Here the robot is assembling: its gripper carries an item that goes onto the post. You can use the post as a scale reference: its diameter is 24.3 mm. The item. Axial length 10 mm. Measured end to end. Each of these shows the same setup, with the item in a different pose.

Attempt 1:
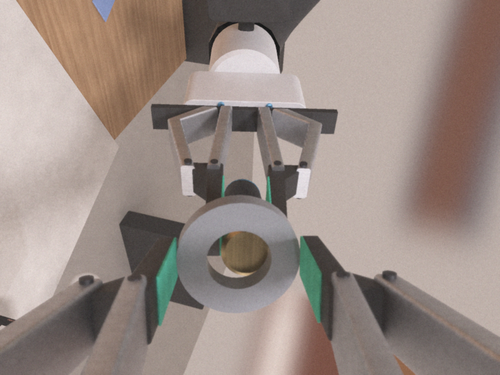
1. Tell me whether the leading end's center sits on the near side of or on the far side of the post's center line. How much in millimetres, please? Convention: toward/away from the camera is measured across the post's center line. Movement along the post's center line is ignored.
3.4 mm to the near side

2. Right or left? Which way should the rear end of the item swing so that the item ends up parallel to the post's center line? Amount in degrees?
3 deg left
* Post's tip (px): [246, 252]
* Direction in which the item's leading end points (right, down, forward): [-0.10, -0.34, 0.94]

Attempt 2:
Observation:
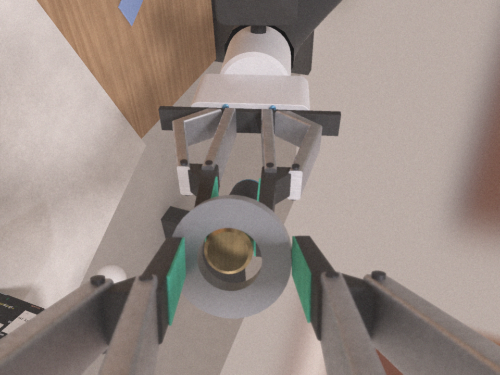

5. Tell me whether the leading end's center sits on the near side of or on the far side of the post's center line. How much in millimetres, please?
5.1 mm to the near side

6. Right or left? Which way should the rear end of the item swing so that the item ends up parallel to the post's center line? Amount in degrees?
3 deg right
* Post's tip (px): [227, 251]
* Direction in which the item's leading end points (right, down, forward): [0.12, -0.15, 0.98]

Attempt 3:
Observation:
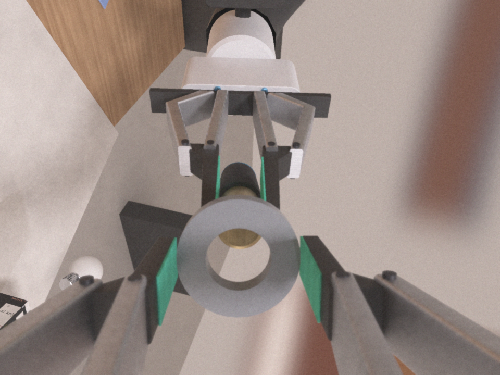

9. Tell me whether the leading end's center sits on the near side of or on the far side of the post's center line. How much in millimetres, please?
6.6 mm to the far side

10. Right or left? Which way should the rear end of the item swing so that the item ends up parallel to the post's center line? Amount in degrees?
0 deg
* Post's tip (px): [240, 227]
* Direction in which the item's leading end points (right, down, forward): [-0.03, -0.19, 0.98]

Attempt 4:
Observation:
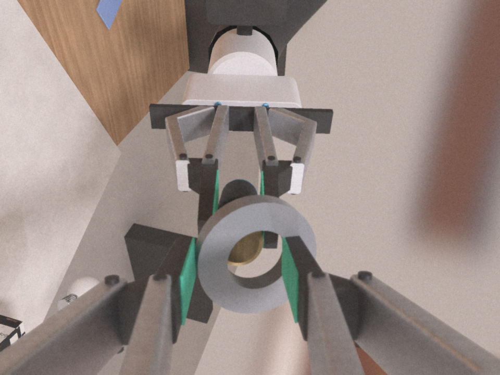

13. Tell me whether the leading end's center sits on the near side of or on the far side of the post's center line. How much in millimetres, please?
1.4 mm to the far side

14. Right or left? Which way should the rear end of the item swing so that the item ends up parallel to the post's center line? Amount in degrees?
14 deg left
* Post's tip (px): [238, 242]
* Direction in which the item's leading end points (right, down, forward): [-0.27, -0.33, 0.90]

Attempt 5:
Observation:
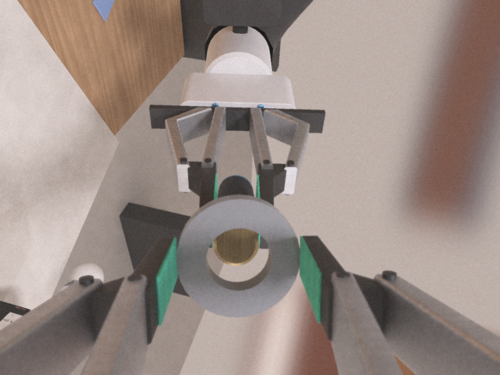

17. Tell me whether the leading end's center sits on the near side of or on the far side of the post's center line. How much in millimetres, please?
5.2 mm to the near side

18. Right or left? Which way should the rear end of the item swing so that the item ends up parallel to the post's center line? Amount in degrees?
4 deg left
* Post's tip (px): [236, 245]
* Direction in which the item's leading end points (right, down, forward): [-0.09, -0.19, 0.98]

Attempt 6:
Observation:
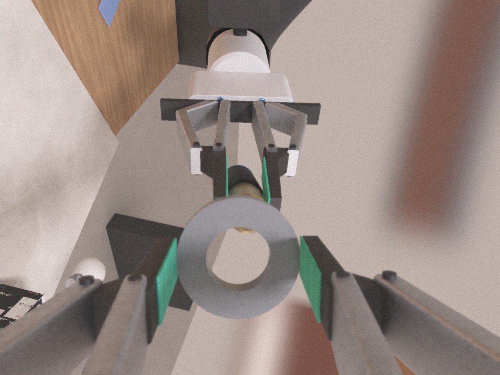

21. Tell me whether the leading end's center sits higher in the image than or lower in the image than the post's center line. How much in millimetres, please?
5.8 mm lower

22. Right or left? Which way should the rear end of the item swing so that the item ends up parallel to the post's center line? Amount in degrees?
0 deg
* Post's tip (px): [248, 214]
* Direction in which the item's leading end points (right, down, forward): [-0.06, -0.11, 0.99]

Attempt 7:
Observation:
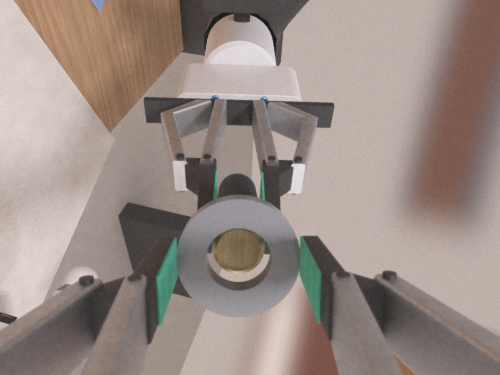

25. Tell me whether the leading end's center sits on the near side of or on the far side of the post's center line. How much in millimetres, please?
0.0 mm

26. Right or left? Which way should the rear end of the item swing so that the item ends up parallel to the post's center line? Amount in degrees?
0 deg
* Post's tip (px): [238, 250]
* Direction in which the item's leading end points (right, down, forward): [-0.03, -0.19, 0.98]

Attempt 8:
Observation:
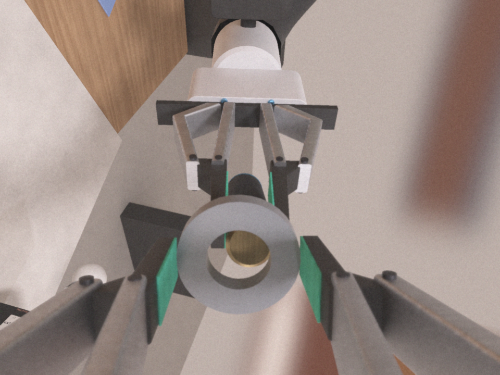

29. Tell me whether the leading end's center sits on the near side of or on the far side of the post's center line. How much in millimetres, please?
3.1 mm to the near side

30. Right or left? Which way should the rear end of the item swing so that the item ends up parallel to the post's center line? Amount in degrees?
2 deg right
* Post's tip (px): [250, 245]
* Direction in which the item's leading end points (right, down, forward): [-0.01, -0.30, 0.95]
